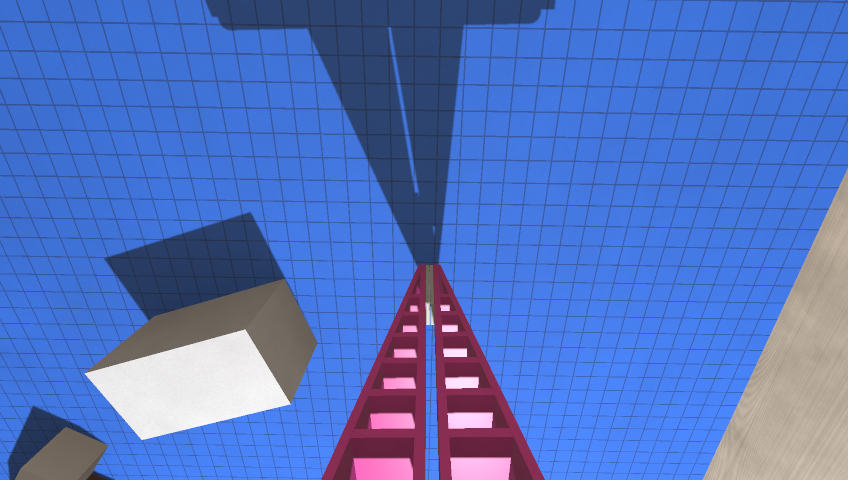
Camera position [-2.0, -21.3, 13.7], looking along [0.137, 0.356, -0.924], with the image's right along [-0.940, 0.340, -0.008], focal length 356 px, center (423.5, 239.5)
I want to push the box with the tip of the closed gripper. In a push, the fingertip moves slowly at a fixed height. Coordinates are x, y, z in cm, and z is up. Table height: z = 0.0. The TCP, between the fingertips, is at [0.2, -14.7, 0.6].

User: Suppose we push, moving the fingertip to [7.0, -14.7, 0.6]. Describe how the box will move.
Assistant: It slides along with almost no turn.
